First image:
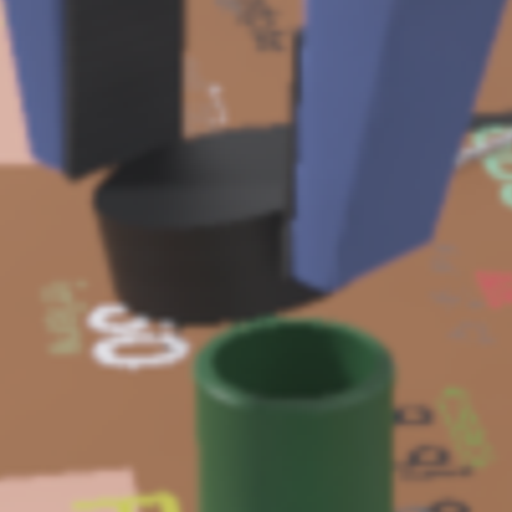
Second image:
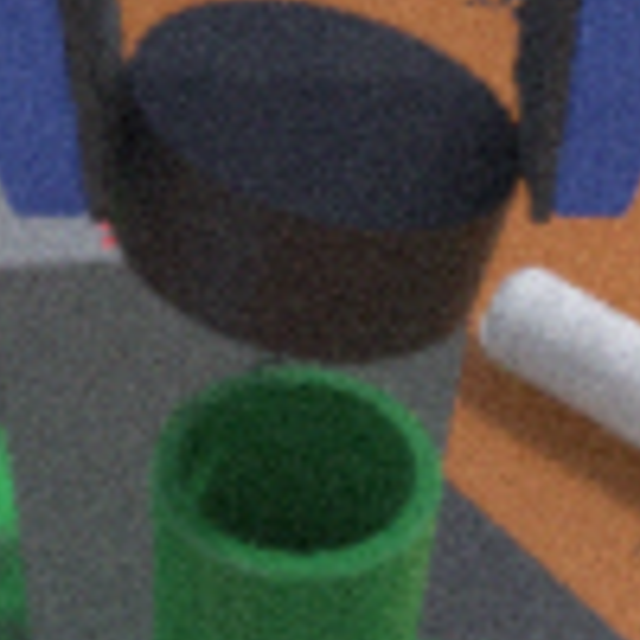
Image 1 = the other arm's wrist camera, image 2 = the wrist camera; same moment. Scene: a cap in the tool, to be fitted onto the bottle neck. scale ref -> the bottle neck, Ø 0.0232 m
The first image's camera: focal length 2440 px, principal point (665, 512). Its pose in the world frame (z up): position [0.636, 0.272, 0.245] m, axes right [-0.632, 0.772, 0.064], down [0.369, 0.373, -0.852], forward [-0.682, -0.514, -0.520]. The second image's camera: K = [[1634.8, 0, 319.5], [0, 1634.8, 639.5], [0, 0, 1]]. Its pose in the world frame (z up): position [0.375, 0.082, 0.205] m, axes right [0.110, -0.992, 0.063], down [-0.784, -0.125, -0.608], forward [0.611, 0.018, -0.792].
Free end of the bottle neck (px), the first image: (294, 360)
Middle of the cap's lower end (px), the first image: (246, 271)
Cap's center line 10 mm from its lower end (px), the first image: (227, 186)
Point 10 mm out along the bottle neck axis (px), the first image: (293, 282)
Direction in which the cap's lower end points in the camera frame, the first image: [0.12, 0.87, 0.49]
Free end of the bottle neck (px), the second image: (297, 464)
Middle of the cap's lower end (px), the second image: (296, 240)
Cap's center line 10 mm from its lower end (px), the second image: (327, 124)
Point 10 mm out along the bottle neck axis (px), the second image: (304, 370)
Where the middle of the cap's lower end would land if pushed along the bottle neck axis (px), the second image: (286, 386)
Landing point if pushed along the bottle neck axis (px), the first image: (249, 391)

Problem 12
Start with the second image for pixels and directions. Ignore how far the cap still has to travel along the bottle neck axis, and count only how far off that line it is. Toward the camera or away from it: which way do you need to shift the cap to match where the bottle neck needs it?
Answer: Toward

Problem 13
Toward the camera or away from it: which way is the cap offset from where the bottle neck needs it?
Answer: Away

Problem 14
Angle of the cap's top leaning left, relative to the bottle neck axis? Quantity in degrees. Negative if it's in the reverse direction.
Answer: -10

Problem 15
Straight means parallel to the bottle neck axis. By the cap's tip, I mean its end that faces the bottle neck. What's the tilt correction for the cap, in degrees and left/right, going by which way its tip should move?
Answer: 10° right

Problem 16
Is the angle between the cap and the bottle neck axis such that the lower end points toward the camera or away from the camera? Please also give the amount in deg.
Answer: Toward, 4°

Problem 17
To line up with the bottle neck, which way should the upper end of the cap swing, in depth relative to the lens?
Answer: Toward the lens

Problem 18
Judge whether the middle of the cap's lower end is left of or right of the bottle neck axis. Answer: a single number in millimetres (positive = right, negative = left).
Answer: -1

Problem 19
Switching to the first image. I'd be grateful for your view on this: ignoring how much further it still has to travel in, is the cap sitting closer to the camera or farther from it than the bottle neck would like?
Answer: closer

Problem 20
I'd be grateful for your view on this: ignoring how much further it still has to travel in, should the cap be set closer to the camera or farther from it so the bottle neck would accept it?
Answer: farther
